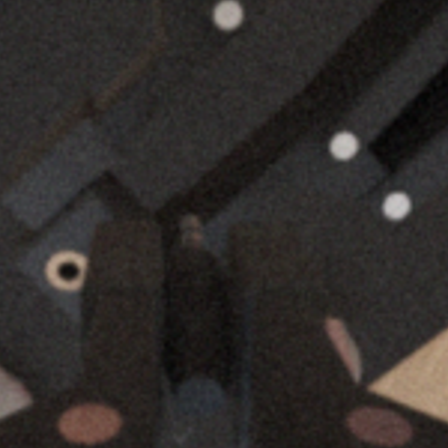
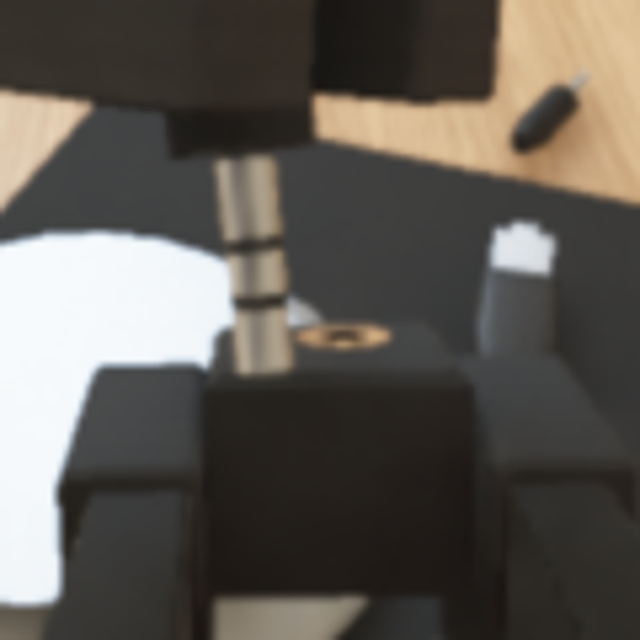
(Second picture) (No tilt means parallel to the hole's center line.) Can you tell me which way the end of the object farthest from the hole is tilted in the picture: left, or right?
Left

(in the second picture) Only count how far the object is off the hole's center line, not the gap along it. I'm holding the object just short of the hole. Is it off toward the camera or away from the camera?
It's off toward the camera.

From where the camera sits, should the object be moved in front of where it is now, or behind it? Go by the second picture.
behind

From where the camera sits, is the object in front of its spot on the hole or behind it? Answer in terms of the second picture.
in front

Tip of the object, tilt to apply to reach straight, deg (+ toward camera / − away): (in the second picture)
-5°

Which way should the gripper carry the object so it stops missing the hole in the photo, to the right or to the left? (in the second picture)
It should carry it to the right.
